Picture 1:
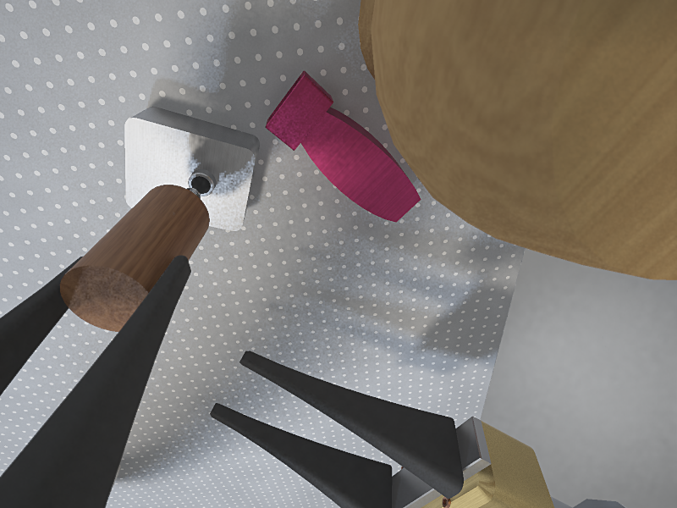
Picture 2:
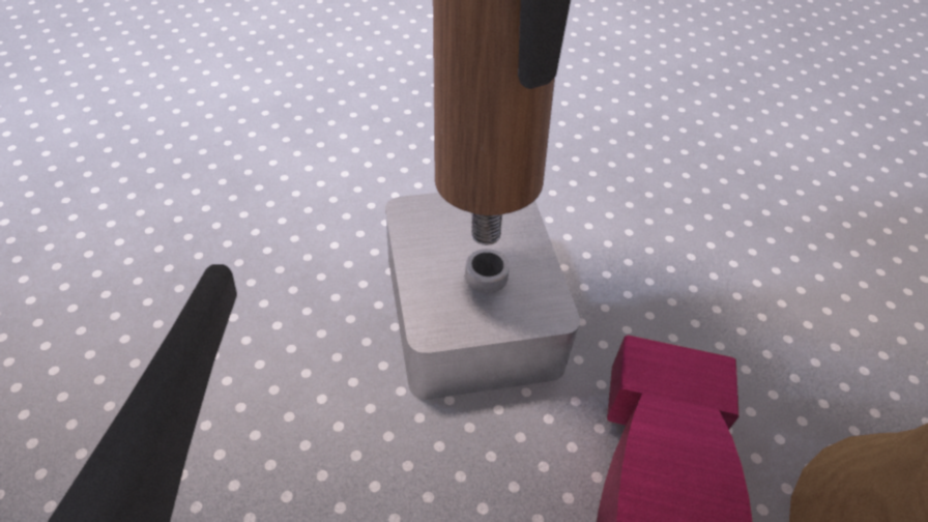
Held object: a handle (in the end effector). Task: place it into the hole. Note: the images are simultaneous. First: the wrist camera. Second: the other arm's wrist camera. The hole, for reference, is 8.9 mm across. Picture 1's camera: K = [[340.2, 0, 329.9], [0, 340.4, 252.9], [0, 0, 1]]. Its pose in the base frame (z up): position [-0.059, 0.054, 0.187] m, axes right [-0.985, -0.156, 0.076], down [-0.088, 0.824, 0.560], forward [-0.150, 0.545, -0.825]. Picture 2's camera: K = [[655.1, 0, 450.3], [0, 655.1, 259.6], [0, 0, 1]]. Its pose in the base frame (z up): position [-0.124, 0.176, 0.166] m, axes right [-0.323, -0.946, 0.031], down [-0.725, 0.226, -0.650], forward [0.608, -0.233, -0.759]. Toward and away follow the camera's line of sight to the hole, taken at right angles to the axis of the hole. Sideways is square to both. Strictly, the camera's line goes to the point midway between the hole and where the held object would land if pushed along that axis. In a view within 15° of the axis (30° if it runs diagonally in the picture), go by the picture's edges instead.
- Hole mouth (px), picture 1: (200, 185)
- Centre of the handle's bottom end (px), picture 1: (192, 195)
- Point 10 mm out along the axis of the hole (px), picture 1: (195, 193)
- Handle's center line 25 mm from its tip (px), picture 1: (171, 221)
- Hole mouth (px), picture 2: (487, 264)
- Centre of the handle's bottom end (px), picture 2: (486, 235)
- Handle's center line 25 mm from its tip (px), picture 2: (489, 158)
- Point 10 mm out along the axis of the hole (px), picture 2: (490, 239)
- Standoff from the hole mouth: 10.3 mm
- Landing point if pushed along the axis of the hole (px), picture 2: (483, 261)
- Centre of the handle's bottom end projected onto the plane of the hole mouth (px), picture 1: (197, 186)
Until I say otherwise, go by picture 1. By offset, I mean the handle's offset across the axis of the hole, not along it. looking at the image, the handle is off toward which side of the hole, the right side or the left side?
the left side
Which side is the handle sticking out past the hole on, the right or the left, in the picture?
left
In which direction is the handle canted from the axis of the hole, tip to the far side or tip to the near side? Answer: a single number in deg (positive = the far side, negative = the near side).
-3
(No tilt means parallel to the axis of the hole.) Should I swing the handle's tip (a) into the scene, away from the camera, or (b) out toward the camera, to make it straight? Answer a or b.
a
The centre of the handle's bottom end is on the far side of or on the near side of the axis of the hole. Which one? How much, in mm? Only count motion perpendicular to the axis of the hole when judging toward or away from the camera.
1.3 mm to the far side
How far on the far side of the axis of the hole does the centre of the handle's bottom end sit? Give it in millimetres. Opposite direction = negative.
1.3
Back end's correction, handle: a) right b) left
a
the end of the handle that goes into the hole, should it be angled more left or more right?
left
